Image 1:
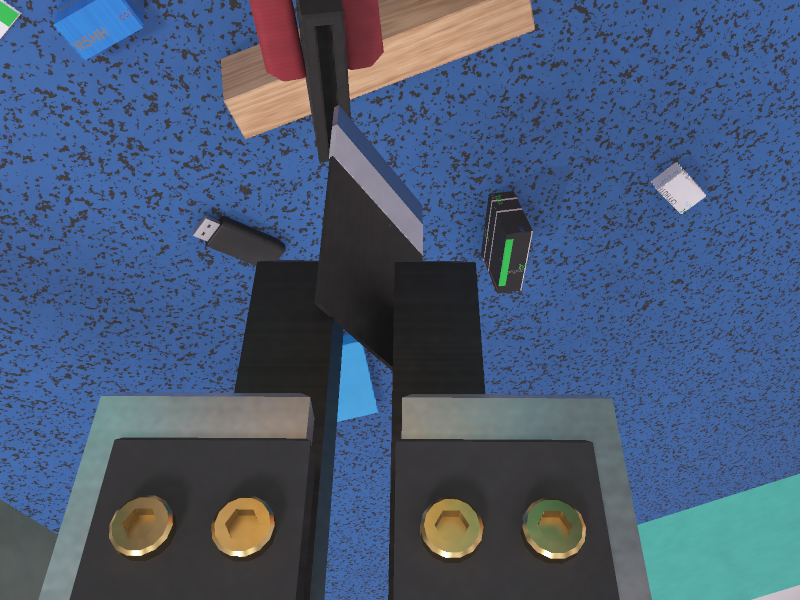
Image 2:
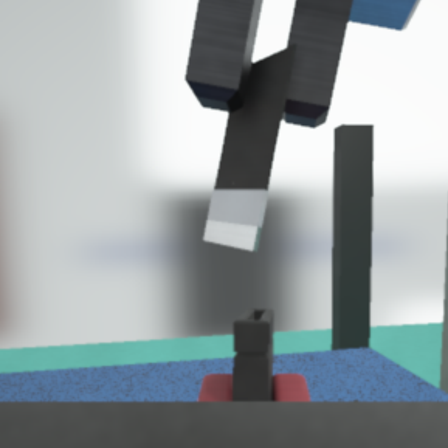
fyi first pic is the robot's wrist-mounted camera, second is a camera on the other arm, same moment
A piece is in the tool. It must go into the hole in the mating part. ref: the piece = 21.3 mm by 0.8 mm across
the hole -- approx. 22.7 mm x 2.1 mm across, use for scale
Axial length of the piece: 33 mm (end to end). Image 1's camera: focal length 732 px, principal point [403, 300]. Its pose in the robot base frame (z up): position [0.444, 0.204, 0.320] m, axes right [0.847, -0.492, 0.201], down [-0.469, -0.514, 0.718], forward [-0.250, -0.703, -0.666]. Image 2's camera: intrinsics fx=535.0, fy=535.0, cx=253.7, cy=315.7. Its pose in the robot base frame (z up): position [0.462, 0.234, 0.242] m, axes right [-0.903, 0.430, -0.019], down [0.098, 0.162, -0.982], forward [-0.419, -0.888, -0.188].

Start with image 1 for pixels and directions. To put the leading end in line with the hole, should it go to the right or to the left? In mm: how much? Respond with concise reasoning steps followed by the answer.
Leading end at [381, 159], hole at [330, 95]
Gap along the axis ≈ 12.2 mm
Pushed straight in, it lands at [368, 104]
Its miss has a component of 34.8 px to the right
Scale that way ≈ 6.72 px/mm
Offset = 34.8 / 6.72 = 5.2 mm
Answer: Left, 5.2 mm
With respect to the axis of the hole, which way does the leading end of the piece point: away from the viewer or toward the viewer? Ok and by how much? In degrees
Away, 3°
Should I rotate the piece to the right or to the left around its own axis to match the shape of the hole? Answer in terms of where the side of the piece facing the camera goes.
Right
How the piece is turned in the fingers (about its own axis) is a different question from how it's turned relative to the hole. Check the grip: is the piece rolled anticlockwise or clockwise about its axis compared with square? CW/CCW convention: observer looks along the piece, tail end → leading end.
Anticlockwise
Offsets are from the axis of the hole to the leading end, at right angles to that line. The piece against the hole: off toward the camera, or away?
away
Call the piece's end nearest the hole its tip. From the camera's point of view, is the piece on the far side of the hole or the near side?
The far side
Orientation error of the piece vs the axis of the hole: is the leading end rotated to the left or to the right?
Right
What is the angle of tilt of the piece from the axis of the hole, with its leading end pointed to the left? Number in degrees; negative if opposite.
-10
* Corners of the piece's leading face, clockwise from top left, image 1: [334, 108], [339, 105], [422, 204], [417, 206]
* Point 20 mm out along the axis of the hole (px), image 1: [349, 191]
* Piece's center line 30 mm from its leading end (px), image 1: [374, 332]
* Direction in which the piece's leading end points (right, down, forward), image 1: [0.01, -0.78, 0.62]
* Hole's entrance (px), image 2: [256, 313]
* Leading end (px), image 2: [227, 245]
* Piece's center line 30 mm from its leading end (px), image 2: [260, 75]
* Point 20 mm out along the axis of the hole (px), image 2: [257, 200]
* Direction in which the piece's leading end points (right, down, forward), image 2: [-0.19, 0.97, 0.13]
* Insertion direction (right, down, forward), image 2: [-0.01, 1.00, 0.08]
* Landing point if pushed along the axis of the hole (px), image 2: [227, 312]
